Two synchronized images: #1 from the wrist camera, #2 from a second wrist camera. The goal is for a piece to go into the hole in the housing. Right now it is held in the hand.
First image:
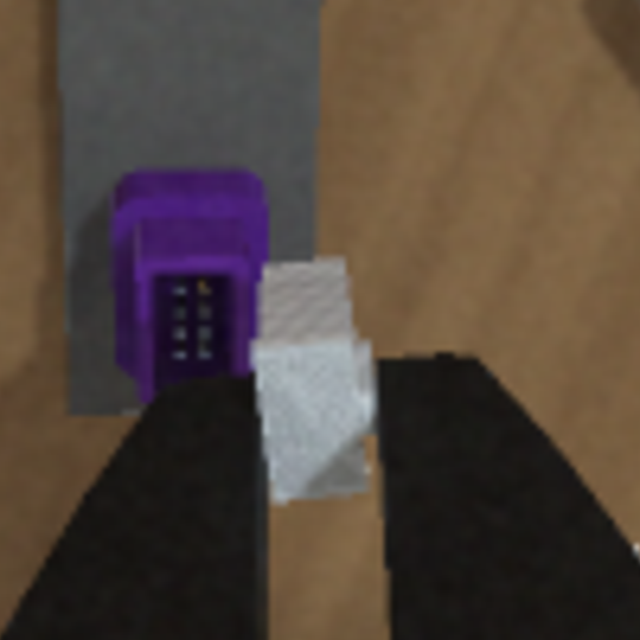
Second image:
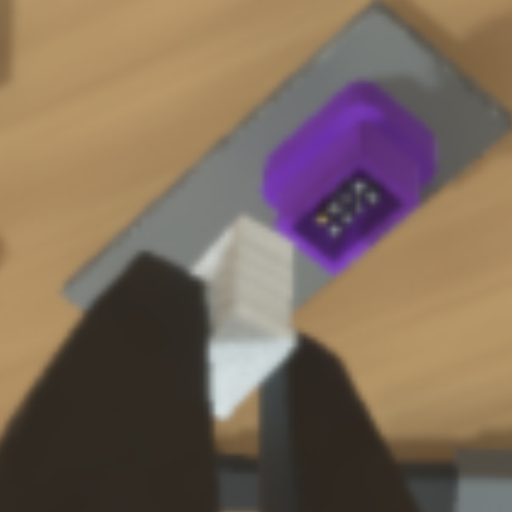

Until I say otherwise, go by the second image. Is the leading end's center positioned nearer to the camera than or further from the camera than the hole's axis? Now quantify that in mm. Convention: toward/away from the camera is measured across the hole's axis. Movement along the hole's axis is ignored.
0.5 mm nearer
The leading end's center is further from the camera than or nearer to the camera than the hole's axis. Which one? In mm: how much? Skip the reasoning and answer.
0.5 mm nearer
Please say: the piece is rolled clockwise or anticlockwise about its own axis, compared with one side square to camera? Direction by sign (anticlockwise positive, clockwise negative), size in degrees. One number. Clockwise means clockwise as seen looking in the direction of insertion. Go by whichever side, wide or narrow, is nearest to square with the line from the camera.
-30
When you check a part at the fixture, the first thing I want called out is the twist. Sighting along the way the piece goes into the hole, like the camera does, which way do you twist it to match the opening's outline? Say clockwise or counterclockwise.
clockwise
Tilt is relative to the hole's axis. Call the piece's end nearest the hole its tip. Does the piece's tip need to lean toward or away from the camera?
It needs to lean away from the camera.
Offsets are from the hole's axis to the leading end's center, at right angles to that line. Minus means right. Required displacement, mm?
-11.2 mm
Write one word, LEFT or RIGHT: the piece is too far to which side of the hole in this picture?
LEFT
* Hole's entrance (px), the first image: (193, 332)
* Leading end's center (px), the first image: (311, 323)
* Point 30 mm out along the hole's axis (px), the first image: (202, 528)
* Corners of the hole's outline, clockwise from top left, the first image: (151, 271), (234, 270), (233, 390), (152, 391)
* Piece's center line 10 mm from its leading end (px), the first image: (311, 381)
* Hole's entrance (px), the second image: (346, 216)
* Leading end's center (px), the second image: (238, 259)
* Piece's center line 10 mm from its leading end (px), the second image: (233, 322)
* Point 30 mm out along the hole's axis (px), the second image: (339, 386)
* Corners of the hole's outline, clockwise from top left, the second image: (288, 228), (360, 166), (405, 203), (333, 263)
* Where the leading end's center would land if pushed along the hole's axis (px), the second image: (246, 203)
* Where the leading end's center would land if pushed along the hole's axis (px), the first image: (302, 260)
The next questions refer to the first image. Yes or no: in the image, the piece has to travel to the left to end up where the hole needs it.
Yes
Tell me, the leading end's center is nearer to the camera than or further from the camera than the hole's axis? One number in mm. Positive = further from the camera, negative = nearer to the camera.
-5.7
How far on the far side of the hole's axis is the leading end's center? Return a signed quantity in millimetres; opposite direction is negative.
-5.7
